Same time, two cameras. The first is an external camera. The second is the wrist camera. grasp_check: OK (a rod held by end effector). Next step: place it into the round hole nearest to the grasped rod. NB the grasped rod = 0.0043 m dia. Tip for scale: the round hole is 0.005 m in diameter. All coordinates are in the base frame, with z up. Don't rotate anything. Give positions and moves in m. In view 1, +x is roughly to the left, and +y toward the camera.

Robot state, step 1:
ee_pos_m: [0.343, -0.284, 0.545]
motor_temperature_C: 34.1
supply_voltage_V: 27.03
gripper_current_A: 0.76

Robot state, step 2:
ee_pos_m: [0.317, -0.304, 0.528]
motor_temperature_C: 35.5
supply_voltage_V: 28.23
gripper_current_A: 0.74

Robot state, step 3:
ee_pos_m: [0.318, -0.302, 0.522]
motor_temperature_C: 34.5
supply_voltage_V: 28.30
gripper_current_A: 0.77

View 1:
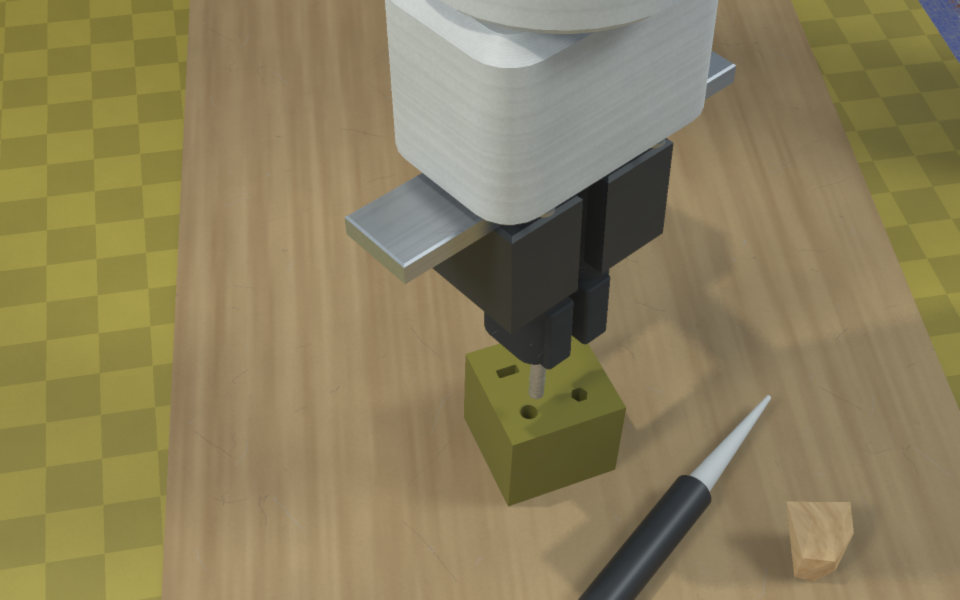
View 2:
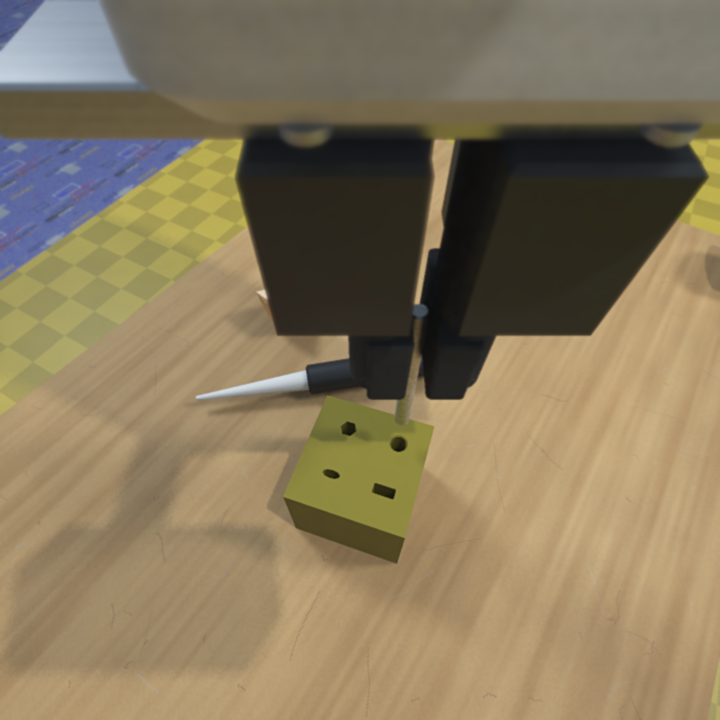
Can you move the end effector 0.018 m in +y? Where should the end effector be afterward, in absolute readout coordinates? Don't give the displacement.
[0.318, -0.284, 0.522]

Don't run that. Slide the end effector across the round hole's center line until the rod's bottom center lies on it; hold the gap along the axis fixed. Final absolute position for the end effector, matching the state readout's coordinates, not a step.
[0.319, -0.304, 0.522]
